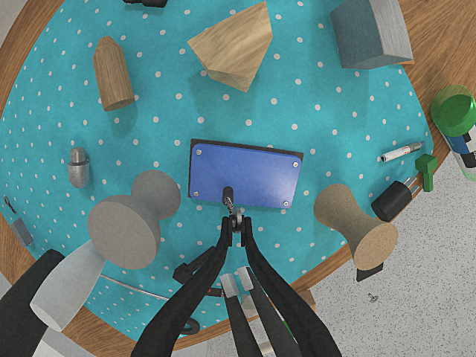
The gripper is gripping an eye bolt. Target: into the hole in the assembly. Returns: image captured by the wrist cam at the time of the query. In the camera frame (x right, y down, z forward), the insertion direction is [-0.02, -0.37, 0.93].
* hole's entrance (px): [227, 200]
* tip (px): [227, 199]
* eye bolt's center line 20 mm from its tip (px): [233, 213]
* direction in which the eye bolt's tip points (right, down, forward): [-0.22, -0.32, 0.92]
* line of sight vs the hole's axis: 28°
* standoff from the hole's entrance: 10 mm
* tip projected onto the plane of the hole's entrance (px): [227, 193]
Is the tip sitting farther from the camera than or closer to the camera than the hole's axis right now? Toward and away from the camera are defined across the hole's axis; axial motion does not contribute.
closer
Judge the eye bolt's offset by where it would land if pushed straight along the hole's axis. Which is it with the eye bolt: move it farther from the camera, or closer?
Move it farther from the camera, 6 mm.
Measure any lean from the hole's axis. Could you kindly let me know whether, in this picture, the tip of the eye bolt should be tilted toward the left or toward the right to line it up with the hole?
The tip should be tilted toward the right.
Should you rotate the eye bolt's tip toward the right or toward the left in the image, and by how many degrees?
Toward the right, 11°
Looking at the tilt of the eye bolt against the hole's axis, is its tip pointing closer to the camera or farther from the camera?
farther
